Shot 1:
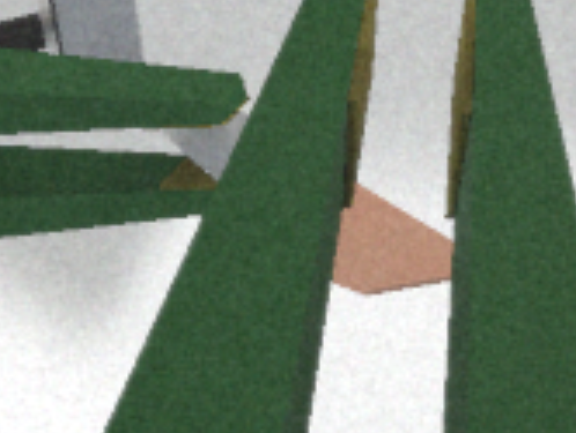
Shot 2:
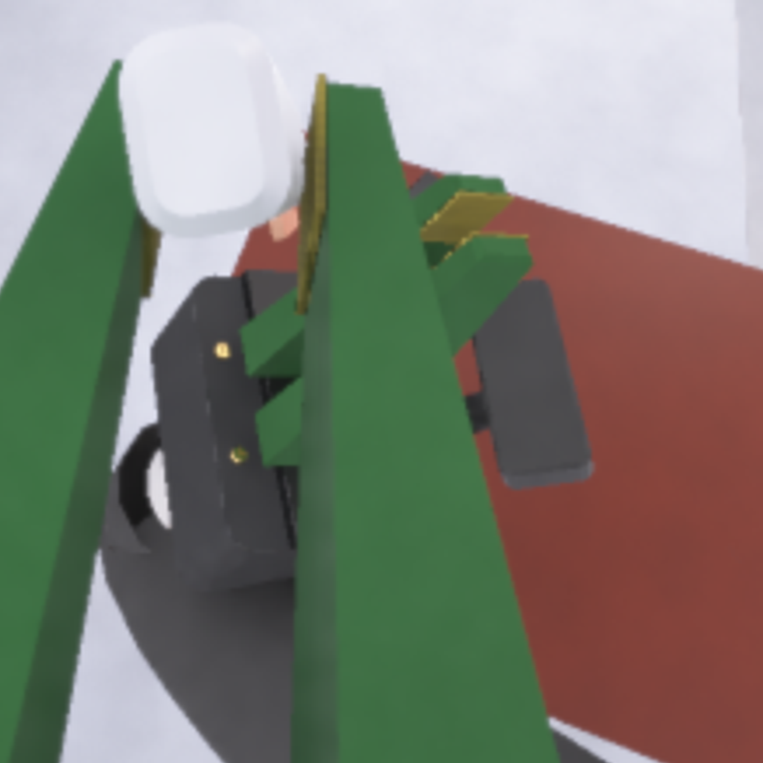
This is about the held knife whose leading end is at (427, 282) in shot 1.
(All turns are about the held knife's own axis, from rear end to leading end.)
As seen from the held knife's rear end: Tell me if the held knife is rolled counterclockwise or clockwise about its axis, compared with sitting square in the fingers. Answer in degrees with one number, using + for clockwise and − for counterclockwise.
-16

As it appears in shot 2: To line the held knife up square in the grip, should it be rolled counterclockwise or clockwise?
Clockwise
